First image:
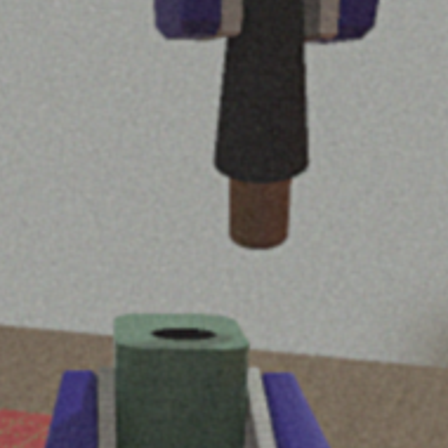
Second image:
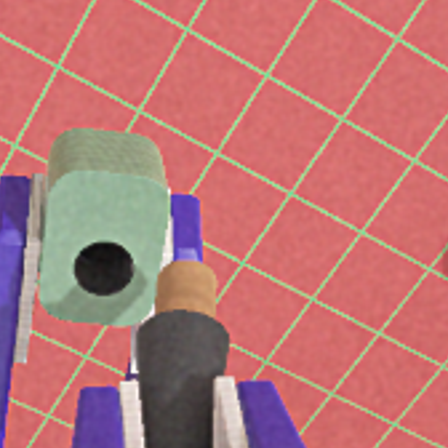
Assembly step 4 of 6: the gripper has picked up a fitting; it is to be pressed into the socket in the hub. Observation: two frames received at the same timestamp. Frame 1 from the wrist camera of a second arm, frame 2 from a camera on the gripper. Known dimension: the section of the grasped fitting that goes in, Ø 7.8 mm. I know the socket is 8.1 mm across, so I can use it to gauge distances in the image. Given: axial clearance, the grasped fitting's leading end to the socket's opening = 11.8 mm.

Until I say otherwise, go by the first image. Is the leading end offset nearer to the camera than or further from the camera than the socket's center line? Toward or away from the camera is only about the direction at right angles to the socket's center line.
Further
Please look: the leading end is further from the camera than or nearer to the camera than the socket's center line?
Further
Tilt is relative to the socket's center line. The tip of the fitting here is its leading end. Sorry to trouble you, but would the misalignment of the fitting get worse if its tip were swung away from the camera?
Yes
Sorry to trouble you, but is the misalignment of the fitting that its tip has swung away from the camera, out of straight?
Yes
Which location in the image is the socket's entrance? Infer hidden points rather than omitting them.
(183, 333)
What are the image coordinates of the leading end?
(258, 235)
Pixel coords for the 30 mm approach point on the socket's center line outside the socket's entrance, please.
(191, 86)
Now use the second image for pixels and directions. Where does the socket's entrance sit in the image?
(103, 268)
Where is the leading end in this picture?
(186, 278)
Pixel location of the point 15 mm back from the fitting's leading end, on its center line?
(180, 370)
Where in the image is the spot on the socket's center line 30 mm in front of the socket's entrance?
(112, 381)
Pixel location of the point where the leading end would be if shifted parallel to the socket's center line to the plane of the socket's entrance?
(179, 239)
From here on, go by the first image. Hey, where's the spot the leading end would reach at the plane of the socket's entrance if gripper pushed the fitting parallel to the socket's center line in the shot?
(253, 326)
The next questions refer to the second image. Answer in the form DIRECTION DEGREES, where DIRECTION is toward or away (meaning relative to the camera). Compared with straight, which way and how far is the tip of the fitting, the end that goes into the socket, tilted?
toward 21
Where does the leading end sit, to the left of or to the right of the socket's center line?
Right
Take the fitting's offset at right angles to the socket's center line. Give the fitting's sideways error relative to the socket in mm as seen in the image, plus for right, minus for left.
+11 mm
